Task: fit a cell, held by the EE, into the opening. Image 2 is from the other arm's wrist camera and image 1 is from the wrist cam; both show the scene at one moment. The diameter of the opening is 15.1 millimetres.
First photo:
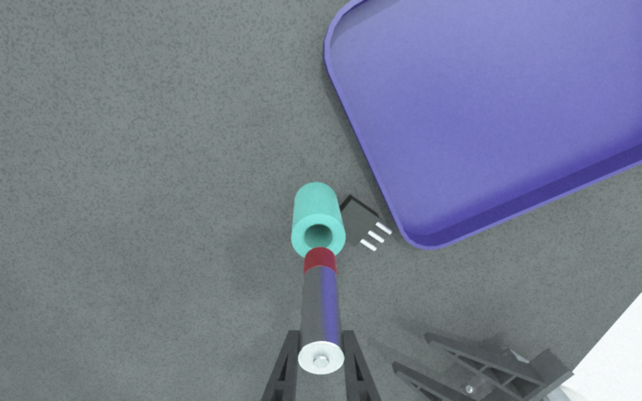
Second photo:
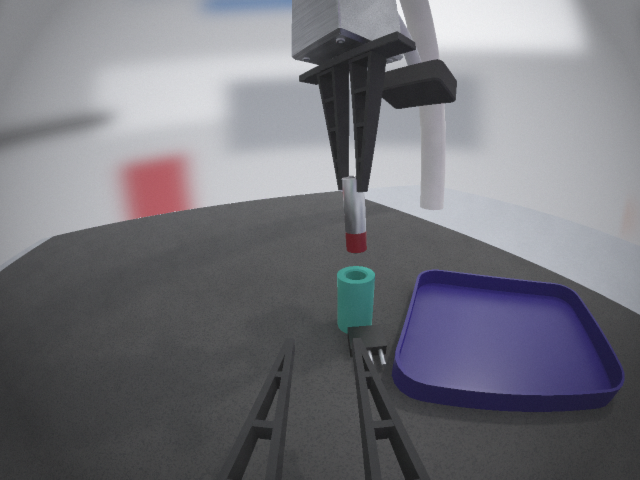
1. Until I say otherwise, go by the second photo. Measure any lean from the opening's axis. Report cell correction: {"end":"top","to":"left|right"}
{"end":"top","to":"right"}
